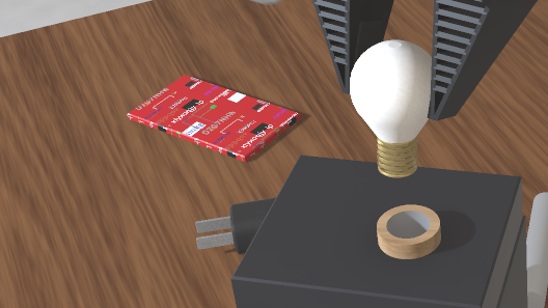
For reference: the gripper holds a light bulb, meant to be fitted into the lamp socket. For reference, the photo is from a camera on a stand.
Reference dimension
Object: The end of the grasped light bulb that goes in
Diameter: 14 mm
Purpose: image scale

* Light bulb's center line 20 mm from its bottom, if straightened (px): (393, 119)
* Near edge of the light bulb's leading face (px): (398, 178)
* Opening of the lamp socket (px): (408, 224)

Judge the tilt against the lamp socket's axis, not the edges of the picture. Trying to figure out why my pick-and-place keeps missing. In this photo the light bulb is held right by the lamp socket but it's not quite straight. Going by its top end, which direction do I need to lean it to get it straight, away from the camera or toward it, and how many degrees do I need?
Toward the camera, 4.3°

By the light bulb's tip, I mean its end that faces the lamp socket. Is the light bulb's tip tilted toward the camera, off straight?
Yes.

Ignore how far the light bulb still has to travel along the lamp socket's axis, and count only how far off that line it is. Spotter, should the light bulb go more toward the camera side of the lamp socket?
Yes

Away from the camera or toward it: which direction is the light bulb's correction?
Toward the camera.

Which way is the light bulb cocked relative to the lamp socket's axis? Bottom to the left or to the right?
Left

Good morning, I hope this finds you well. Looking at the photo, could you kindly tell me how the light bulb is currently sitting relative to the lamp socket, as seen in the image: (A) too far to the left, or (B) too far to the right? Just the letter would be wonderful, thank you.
A

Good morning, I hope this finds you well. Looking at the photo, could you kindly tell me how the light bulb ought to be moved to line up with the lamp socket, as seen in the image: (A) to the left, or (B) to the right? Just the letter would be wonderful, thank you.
B
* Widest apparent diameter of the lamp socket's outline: 44 px
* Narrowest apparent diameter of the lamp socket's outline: 27 px
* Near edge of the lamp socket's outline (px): (409, 238)
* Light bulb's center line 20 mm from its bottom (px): (396, 117)
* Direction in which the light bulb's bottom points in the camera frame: [-0.01, 0.86, 0.51]
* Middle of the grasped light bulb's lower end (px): (397, 168)
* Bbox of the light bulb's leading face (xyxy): [378, 157, 417, 178]
